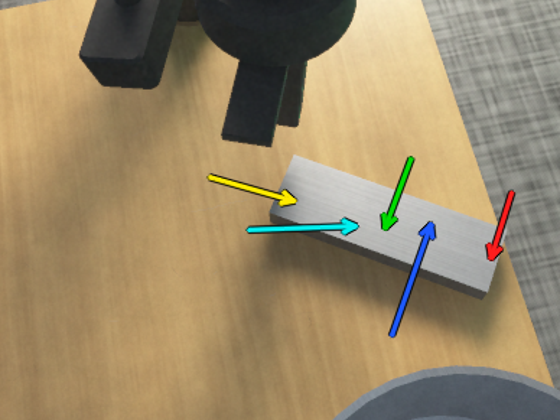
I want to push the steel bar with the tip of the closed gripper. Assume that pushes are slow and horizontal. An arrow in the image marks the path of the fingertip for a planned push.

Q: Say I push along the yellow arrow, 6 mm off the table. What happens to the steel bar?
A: It slides along with almost no turn.
